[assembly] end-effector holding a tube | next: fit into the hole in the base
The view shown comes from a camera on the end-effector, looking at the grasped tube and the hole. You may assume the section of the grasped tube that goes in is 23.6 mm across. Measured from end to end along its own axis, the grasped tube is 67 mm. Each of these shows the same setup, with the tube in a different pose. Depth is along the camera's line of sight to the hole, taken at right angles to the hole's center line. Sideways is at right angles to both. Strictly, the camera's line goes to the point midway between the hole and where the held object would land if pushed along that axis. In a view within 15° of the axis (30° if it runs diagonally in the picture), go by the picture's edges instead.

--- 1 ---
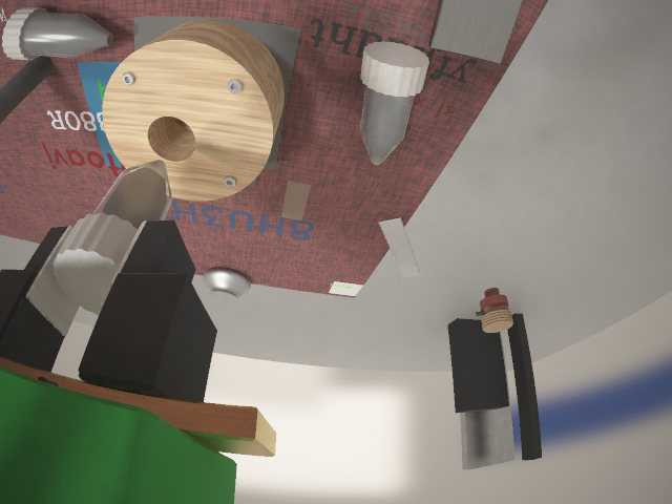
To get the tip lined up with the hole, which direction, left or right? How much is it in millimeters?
left, 2.3 mm

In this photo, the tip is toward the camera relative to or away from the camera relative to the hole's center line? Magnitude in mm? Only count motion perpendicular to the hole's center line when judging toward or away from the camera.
away, 0.9 mm
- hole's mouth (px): [171, 139]
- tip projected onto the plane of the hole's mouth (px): [174, 143]

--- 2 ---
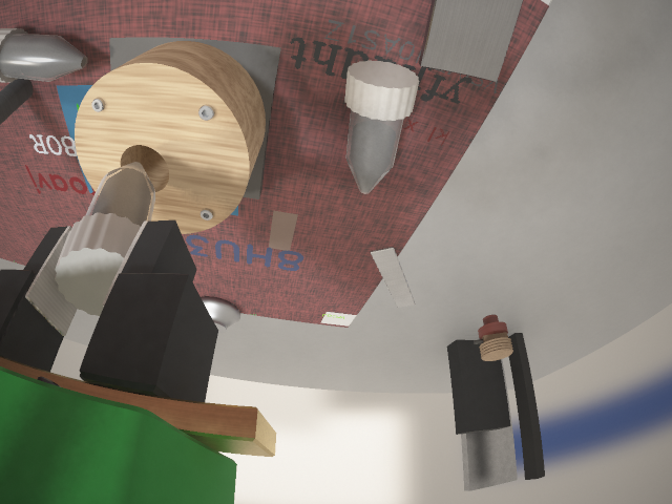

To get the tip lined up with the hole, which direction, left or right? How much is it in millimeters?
right, 3.4 mm
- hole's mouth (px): [144, 169]
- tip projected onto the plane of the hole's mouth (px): [137, 166]
